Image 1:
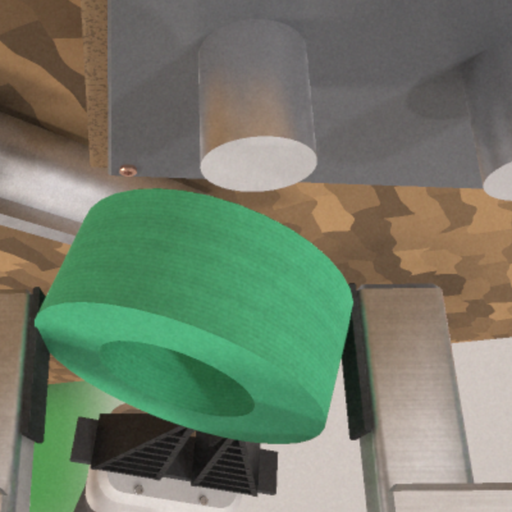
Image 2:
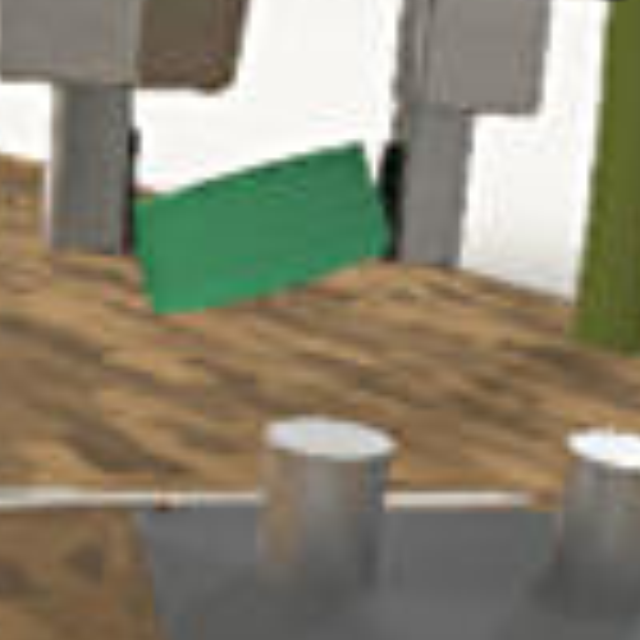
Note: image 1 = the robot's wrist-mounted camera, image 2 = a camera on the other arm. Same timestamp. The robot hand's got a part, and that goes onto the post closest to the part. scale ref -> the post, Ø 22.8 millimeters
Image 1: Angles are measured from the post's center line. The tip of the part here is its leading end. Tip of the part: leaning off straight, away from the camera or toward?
Away
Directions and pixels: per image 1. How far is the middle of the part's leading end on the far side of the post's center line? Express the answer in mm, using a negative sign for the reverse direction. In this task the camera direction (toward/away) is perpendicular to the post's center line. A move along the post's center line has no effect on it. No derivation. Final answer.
-13.7
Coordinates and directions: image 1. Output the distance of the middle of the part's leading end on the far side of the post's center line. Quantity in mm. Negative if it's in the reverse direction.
-13.7
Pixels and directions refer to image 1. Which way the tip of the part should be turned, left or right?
It should be turned to the left.
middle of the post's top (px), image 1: [258, 166]
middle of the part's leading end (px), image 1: [213, 274]
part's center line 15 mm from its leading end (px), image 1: [183, 356]
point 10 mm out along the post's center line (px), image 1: [261, 212]
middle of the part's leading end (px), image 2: [271, 275]
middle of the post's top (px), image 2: [329, 437]
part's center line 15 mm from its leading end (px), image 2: [248, 196]
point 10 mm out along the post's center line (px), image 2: [335, 384]
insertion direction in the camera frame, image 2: [-0.09, 0.94, 0.33]
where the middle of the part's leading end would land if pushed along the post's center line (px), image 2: [258, 416]
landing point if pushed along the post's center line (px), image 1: [209, 132]
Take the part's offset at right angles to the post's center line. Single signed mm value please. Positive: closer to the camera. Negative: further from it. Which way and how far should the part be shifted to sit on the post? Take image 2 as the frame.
9.2
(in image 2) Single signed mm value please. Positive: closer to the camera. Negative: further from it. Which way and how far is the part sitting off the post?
-9.2
